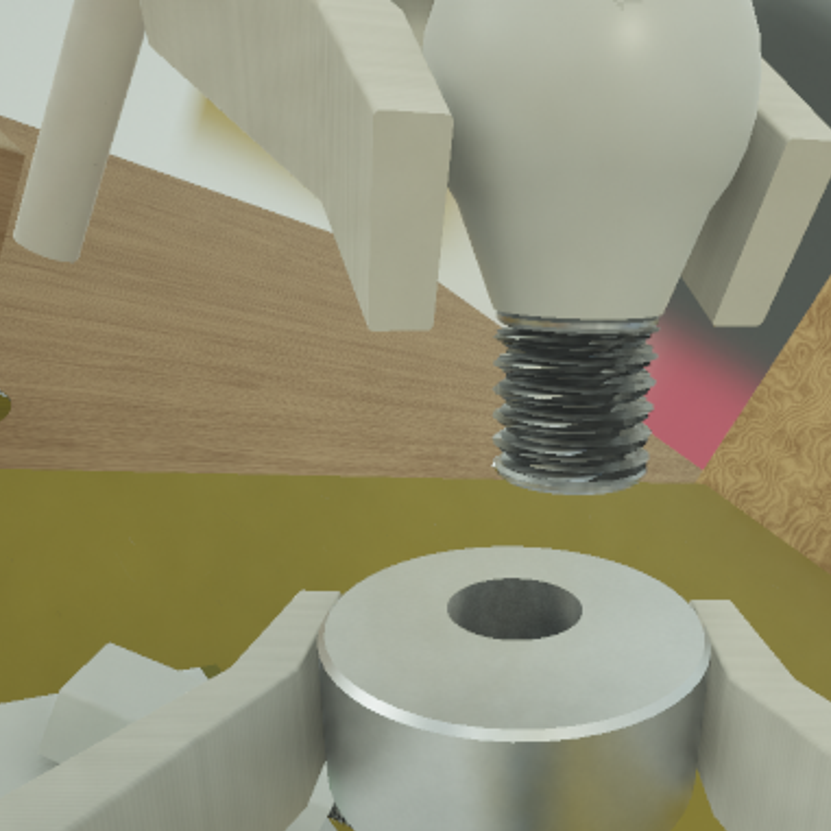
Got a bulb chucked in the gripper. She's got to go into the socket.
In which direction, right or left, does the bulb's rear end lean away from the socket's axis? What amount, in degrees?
0 degrees
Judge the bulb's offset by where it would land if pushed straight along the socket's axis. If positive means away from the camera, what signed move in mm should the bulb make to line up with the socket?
+13.5 mm
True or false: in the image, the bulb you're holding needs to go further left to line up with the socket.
True
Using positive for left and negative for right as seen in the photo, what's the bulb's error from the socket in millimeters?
-6.0 mm
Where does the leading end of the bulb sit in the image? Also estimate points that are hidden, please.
[569, 472]
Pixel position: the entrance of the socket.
[514, 606]
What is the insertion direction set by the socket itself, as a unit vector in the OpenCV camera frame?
[-0.03, 0.94, 0.35]
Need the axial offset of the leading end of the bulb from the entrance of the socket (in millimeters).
23.3
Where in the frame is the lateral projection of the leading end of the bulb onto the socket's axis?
[518, 438]
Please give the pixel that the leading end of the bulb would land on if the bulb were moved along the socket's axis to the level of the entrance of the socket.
[560, 660]
